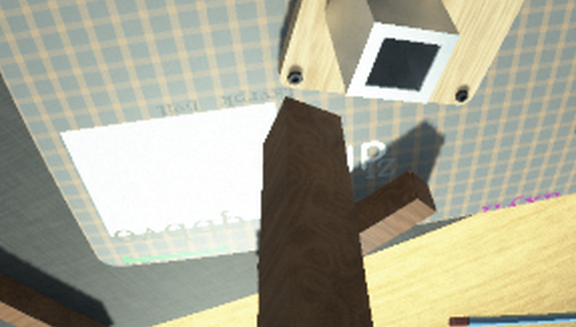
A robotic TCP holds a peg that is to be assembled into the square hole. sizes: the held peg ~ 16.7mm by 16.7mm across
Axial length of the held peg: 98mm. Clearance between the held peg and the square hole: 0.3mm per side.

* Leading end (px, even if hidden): (301, 128)
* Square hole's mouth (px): (402, 65)
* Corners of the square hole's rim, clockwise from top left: (385, 37), (440, 45), (419, 91), (365, 85)
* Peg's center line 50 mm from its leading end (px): (308, 249)
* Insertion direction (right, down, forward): [-0.14, -0.68, 0.72]
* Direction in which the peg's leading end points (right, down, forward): [-0.04, -0.49, 0.87]
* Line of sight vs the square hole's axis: 43°
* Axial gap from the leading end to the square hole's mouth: 7 mm
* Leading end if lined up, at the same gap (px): (409, 82)
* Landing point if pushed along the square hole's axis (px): (298, 110)
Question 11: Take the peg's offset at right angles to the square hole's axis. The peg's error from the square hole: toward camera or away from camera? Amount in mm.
Away from camera, 6 mm.
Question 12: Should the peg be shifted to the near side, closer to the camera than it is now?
Yes
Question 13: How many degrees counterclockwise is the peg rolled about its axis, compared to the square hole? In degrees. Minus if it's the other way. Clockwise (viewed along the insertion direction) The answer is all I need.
-10
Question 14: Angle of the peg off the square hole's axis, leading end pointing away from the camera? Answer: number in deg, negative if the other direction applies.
15
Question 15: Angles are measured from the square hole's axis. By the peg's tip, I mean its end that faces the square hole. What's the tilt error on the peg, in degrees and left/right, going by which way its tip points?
2° right
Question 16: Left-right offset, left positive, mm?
33 mm
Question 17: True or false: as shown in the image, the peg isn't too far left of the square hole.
False
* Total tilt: 15°
